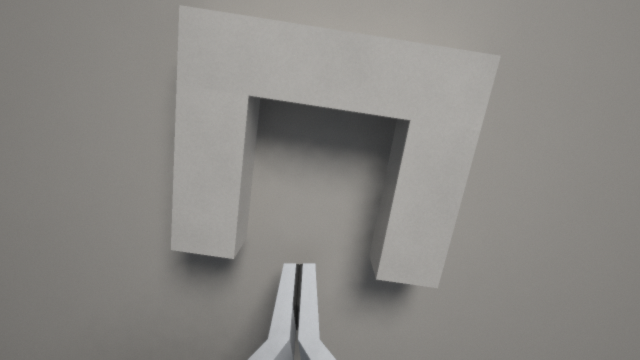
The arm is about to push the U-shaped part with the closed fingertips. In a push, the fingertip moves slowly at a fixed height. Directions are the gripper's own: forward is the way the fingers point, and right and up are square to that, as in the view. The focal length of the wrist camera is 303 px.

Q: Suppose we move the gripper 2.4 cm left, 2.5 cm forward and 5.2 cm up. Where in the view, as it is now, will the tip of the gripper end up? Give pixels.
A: (227, 128)

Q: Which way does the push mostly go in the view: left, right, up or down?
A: up

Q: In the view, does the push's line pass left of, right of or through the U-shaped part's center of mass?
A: Left of it

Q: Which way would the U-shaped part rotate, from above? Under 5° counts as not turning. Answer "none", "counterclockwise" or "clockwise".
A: clockwise
